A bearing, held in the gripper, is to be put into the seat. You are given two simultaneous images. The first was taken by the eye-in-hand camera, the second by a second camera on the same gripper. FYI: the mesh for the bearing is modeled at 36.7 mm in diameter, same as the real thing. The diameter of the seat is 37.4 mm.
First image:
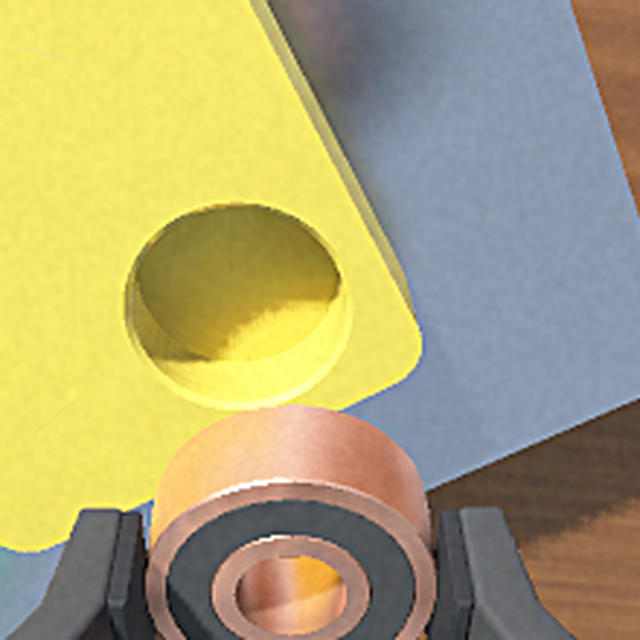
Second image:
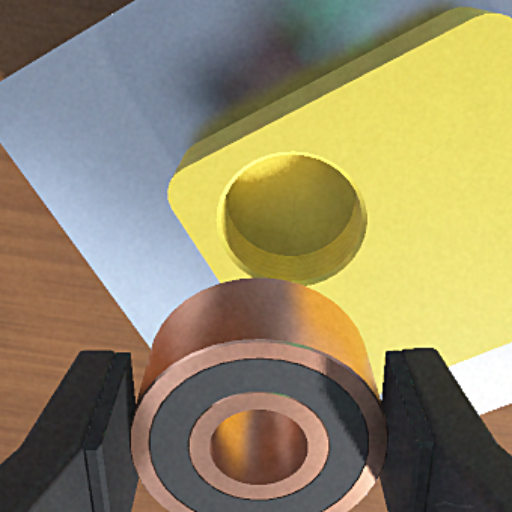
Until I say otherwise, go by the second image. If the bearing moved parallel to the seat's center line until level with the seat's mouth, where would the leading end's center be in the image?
(266, 222)
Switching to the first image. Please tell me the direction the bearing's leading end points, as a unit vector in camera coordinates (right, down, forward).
[0.00, -0.69, 0.72]
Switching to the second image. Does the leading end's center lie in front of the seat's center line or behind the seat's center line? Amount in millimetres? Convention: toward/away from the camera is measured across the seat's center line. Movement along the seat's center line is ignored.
behind, 0.1 mm
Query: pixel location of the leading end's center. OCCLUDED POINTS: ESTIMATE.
(258, 372)
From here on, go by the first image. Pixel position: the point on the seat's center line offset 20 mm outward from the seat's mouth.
(239, 377)
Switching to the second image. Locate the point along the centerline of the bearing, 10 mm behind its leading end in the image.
(258, 420)
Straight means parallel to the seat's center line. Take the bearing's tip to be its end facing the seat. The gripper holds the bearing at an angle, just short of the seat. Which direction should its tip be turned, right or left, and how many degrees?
Right, 2 degrees
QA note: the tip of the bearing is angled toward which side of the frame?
Left
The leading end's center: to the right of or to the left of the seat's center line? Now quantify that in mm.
left, 6.6 mm
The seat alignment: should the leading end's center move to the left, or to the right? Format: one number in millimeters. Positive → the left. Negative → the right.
-6.6
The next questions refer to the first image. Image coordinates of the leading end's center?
(290, 519)
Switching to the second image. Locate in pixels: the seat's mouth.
(291, 222)
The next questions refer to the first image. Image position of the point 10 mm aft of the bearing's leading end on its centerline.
(290, 569)
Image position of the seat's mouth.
(238, 314)
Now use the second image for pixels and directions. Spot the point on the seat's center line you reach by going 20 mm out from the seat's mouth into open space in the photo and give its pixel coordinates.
(293, 262)
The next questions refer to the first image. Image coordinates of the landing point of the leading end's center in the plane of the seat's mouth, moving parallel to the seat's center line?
(277, 313)
